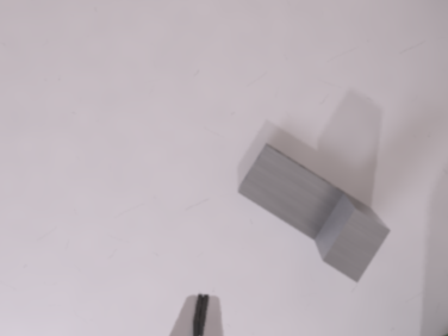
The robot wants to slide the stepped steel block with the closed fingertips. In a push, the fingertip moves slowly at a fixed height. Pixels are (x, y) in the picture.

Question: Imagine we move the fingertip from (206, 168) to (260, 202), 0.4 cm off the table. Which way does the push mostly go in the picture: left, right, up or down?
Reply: right

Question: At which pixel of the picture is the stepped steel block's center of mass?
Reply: (325, 216)

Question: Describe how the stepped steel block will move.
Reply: It slides, and turns counterclockwise by about 5° (seen from above).
